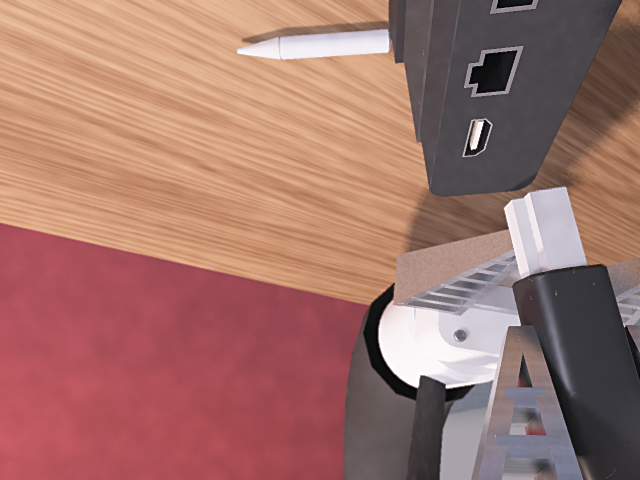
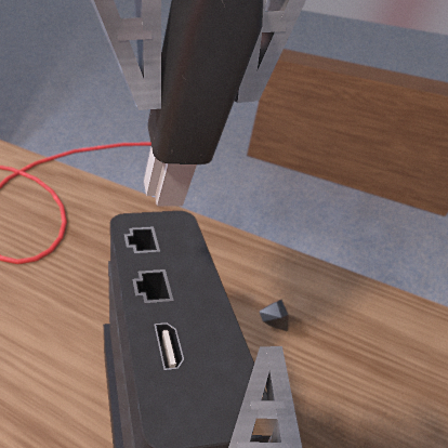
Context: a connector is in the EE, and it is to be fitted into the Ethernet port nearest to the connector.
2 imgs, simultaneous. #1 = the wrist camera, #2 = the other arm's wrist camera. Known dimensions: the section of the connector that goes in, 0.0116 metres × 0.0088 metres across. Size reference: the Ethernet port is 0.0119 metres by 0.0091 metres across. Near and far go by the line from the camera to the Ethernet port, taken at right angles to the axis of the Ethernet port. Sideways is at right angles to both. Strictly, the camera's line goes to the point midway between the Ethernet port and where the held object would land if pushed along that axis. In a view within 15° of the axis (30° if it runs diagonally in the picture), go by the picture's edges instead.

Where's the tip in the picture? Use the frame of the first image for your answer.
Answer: (536, 198)
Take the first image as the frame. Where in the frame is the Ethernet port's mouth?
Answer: (495, 72)
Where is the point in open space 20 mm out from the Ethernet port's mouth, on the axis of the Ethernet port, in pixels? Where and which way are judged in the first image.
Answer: (515, 140)
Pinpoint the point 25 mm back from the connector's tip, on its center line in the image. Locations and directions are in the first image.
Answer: (569, 328)
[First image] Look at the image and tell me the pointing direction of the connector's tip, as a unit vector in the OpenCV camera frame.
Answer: [-0.13, -0.96, 0.25]
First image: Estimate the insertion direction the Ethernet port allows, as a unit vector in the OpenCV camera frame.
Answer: [-0.03, -0.88, 0.48]
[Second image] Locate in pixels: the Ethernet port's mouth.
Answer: (155, 285)
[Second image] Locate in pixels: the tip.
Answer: (166, 189)
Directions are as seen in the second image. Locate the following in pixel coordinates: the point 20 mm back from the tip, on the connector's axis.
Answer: (184, 124)
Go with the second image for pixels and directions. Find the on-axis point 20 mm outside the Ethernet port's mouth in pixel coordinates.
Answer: (159, 234)
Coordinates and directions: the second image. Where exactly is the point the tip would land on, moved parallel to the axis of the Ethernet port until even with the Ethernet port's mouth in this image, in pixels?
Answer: (157, 285)
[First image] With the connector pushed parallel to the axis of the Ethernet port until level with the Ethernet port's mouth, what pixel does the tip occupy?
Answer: (499, 72)
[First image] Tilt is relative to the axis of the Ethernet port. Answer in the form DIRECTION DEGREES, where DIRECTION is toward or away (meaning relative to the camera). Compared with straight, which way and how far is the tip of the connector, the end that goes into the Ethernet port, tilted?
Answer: toward 15
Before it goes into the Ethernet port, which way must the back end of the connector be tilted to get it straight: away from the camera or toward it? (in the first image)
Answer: The back end must be tilted 15° toward the camera.
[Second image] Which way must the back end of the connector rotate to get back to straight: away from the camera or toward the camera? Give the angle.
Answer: Away from the camera, 13°
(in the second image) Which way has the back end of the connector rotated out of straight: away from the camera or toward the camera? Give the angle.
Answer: Toward the camera, 13°
